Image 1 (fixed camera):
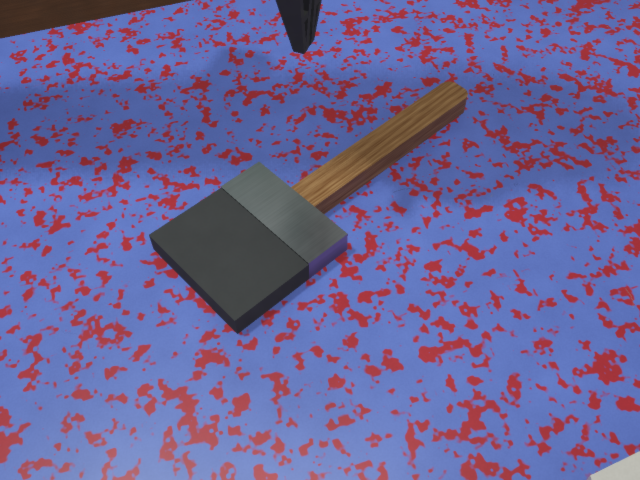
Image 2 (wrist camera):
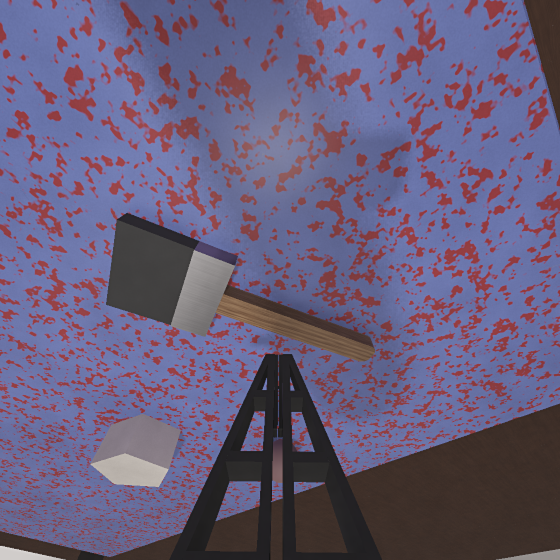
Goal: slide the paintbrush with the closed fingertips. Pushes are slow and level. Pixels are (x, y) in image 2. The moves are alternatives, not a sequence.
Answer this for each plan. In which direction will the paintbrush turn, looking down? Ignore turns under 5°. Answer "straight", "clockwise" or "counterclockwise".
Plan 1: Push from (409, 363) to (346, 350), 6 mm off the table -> straight
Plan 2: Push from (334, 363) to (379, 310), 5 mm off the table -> counterclockwise
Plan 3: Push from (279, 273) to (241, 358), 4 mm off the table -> clockwise
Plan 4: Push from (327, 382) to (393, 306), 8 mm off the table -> counterclockwise
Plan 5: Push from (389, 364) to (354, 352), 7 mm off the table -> straight
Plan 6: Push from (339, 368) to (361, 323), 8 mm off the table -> counterclockwise
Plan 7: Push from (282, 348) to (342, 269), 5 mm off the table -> counterclockwise
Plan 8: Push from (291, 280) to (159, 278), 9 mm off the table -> counterclockwise
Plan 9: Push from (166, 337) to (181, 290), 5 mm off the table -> clockwise
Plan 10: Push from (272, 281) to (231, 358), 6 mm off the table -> clockwise
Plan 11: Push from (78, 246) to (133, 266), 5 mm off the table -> straight
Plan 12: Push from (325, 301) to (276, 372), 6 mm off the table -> clockwise
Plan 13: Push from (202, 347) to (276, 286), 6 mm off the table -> counterclockwise
